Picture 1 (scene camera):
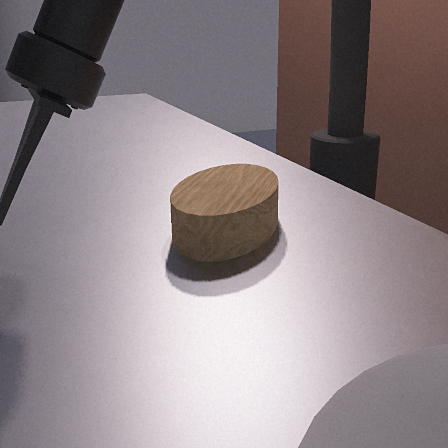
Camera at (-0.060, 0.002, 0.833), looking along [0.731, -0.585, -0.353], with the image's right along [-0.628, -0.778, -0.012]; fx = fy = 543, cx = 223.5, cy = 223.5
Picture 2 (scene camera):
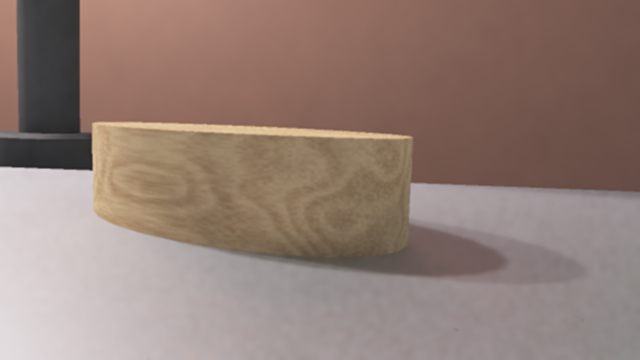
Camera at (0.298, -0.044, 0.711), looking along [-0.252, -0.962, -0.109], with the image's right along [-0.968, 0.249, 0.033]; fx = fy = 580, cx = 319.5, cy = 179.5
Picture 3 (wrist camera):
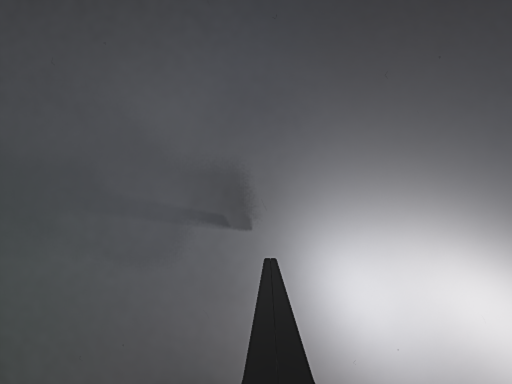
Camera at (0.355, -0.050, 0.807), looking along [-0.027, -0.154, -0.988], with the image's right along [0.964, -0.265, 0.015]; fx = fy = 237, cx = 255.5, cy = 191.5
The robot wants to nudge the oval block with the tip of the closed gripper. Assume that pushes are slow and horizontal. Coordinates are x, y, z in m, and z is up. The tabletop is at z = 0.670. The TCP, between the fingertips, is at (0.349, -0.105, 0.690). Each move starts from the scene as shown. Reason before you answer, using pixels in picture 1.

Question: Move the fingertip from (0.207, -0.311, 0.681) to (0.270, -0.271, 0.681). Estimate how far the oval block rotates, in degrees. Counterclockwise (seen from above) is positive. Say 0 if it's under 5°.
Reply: Center of mass: (226, 206)
Path: (321, 223) to (231, 213)
Looking along the push, its line passes 0.001 m right of the center of mass.
That leaves almost no lever to turn it.
Answer: 0

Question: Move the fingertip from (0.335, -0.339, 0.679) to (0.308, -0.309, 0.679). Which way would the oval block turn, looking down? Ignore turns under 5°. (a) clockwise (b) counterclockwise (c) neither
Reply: Center of mass: (226, 206)
Path: (243, 183) to (237, 195)
Looking along the push, its line passes 0.001 m left of the center of mass.
That leaves almost no lever to turn it.
Answer: c
